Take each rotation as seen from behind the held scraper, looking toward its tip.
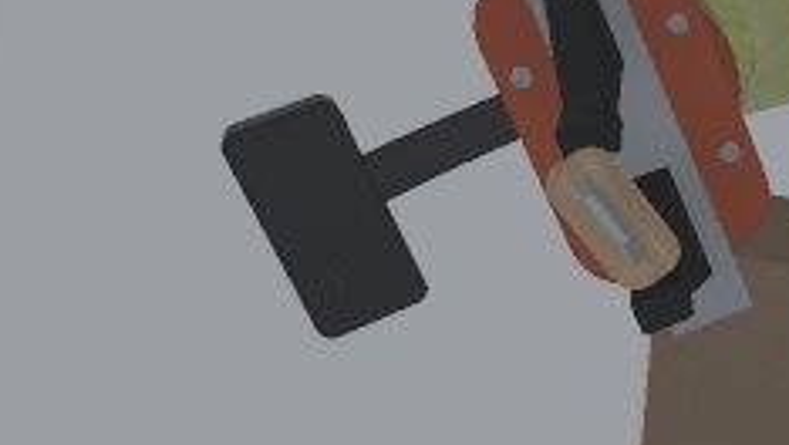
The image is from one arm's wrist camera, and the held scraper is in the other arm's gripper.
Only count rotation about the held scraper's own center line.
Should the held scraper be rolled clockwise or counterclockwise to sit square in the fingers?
Counterclockwise
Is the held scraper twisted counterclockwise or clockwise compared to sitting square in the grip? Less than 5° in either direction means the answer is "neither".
Clockwise
